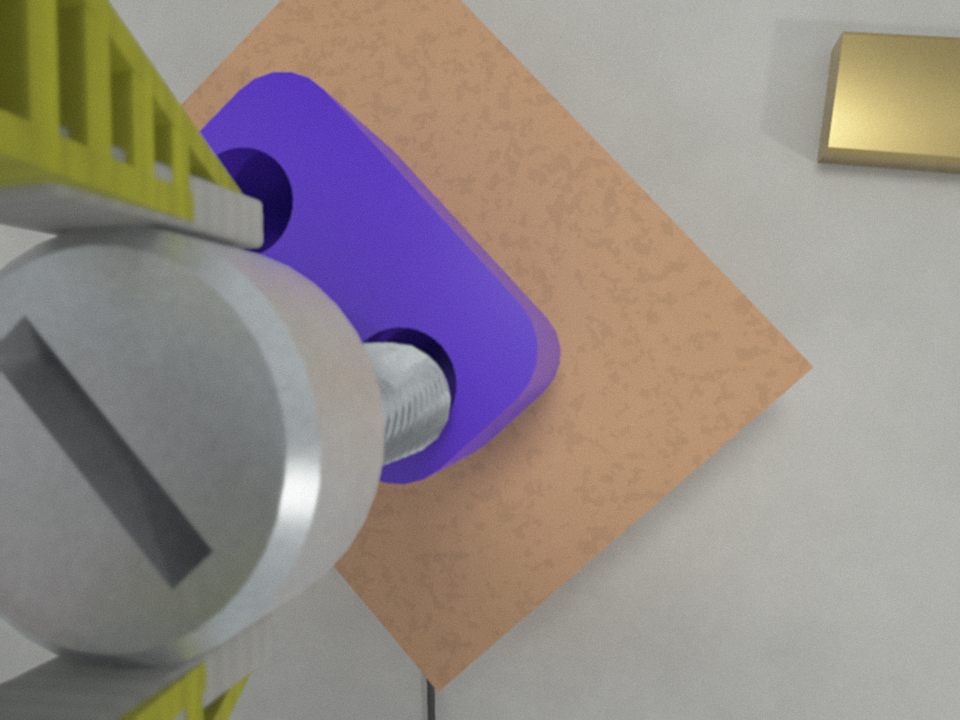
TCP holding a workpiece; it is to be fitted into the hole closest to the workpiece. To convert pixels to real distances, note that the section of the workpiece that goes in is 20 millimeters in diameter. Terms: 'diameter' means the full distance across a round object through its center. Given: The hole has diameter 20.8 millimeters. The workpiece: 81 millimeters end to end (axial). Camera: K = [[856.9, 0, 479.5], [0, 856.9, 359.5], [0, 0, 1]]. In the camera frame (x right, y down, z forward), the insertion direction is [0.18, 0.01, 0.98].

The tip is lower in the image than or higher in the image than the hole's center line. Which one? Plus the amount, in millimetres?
lower, 2.6 mm
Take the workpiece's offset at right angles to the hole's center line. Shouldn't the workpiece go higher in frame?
Yes
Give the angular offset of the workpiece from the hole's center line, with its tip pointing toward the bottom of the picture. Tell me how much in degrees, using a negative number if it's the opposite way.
-0.4
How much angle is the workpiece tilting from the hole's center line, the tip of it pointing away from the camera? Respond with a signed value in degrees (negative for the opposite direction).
-2.0
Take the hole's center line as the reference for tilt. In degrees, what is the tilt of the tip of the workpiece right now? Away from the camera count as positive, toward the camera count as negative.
-2.0°
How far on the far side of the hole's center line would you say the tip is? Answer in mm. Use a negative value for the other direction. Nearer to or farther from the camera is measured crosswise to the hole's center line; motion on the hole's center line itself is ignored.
-0.4
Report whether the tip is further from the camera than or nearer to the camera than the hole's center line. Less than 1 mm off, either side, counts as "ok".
ok
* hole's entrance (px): (400, 384)
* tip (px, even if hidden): (398, 399)
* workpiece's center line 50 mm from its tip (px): (268, 421)
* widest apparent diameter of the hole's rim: 115 px
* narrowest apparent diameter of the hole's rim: 111 px
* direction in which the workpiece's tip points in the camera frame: [0.21, -0.01, 0.98]
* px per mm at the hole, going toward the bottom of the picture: 5.6
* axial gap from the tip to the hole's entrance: 3.7 mm
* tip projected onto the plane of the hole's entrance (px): (403, 399)
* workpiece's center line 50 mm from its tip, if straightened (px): (281, 416)
